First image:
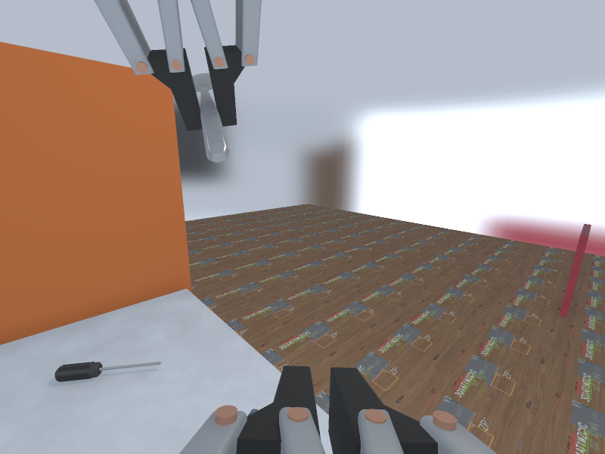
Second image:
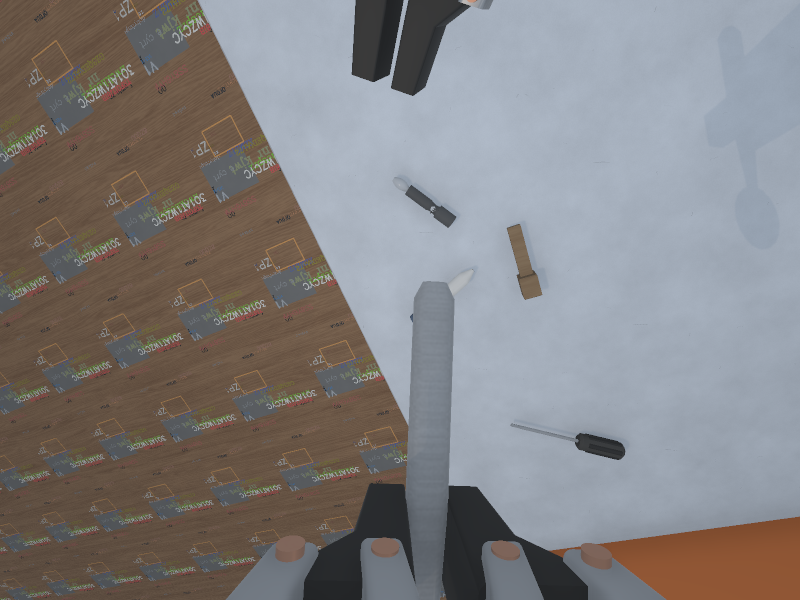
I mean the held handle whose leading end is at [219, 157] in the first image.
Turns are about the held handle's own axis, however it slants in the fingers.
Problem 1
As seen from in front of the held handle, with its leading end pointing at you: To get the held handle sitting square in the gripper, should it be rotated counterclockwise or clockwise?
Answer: clockwise
